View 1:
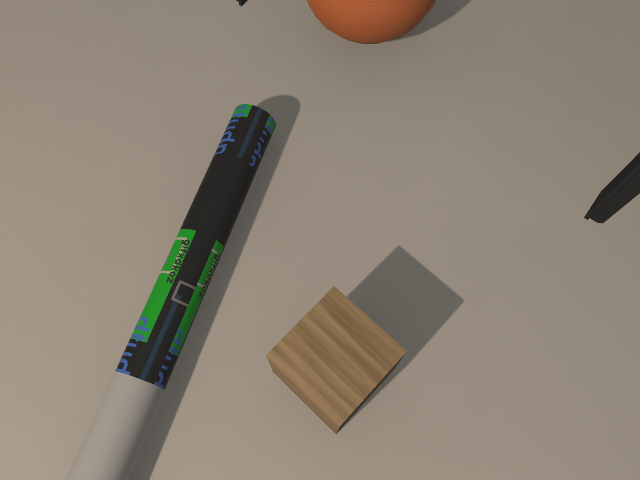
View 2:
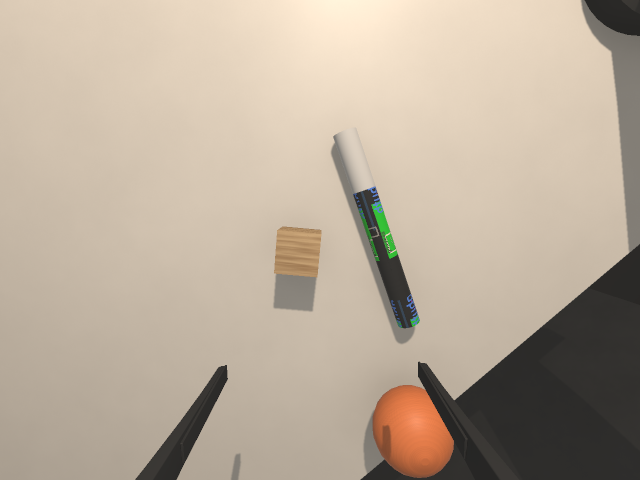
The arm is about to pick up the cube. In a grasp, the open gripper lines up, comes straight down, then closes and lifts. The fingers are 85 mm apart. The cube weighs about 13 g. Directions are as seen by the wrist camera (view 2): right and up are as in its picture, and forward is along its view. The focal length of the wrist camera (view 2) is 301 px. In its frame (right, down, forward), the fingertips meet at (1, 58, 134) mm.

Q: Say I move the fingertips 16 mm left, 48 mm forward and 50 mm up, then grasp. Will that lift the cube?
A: No

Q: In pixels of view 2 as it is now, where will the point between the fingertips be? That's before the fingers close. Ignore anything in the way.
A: (295, 253)

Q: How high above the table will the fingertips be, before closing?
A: 36 mm
